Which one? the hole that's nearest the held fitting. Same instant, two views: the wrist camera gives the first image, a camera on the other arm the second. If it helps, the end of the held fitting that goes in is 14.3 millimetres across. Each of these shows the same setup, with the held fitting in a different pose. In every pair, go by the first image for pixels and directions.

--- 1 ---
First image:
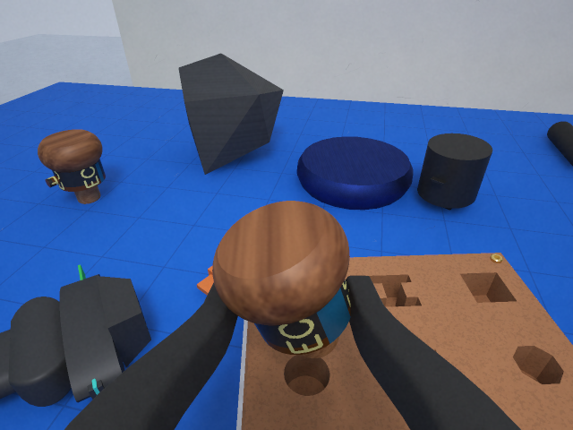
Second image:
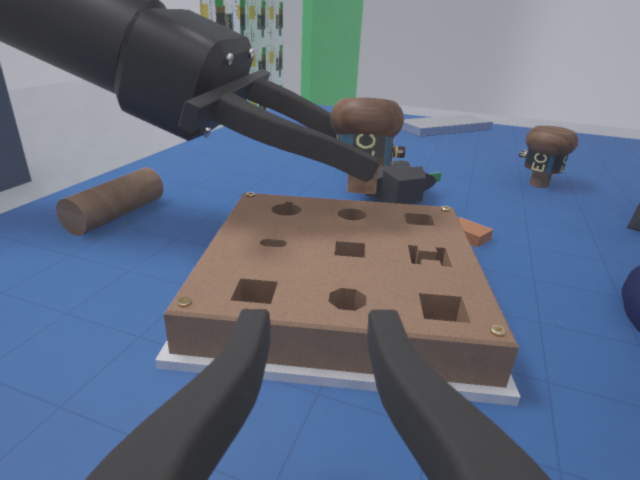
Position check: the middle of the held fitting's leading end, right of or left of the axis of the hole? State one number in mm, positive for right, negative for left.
2.6
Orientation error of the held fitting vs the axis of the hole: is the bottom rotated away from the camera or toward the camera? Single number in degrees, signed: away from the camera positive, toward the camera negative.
3
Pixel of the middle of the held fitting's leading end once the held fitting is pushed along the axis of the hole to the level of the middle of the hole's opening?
(315, 362)
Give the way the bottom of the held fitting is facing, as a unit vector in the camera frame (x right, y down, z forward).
[0.31, 0.76, 0.57]
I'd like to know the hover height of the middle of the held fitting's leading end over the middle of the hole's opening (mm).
13.2 mm

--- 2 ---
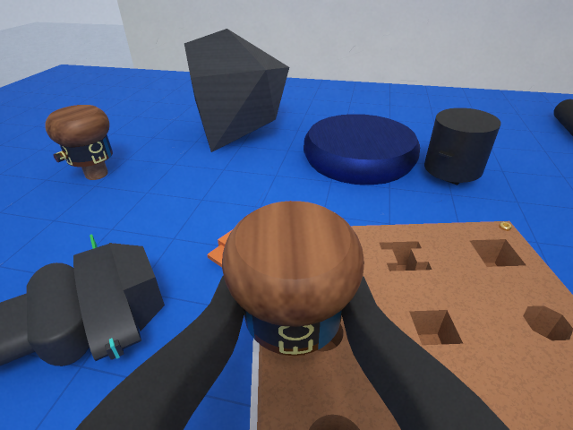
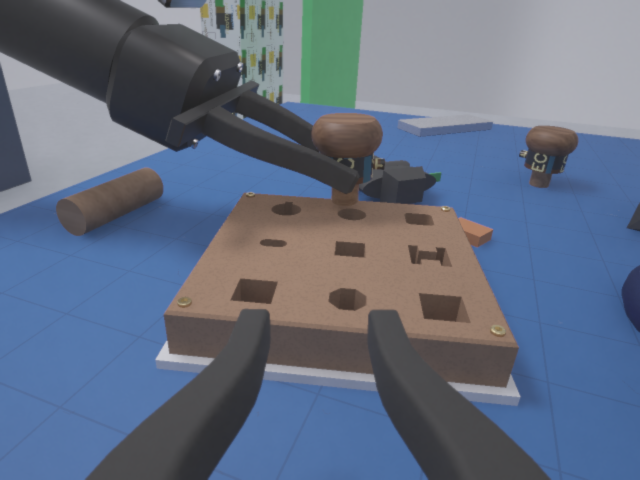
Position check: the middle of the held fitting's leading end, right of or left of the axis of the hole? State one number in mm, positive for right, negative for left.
-8.7
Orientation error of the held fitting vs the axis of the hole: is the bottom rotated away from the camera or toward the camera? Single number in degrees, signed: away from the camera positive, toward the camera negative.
2
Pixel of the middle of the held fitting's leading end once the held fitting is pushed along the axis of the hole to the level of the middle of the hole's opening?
(293, 343)
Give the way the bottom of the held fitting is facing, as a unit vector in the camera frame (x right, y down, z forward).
[0.01, 0.78, 0.63]
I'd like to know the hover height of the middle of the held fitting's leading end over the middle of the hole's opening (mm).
3.2 mm

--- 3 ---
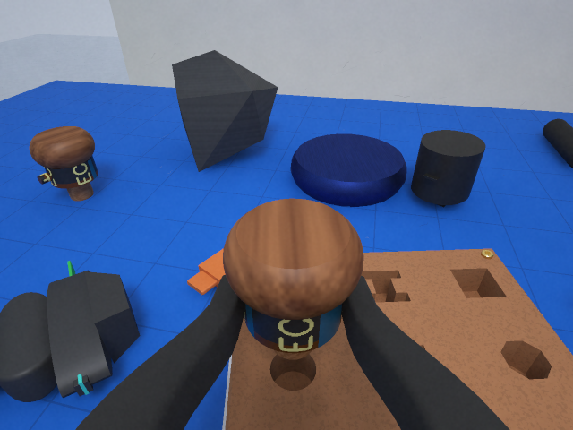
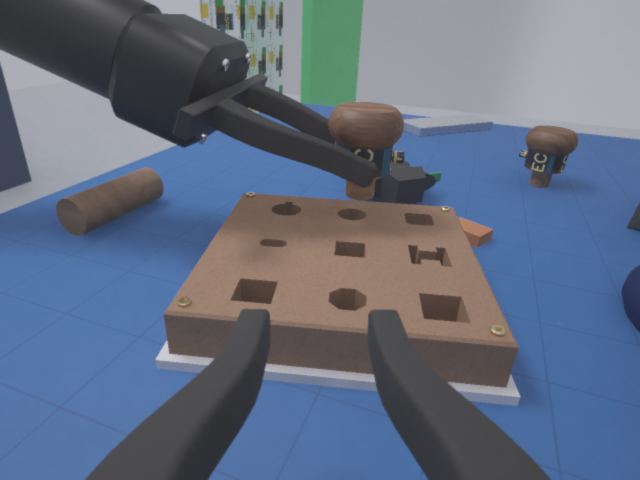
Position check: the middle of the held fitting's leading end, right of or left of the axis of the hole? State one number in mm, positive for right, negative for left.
-0.1
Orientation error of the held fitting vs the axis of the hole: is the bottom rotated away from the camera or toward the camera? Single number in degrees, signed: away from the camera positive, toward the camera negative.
0
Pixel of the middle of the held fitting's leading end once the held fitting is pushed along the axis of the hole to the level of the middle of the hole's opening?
(292, 360)
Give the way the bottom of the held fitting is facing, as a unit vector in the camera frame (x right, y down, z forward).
[0.01, 0.81, 0.58]
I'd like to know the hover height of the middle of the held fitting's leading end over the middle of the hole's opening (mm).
10.6 mm
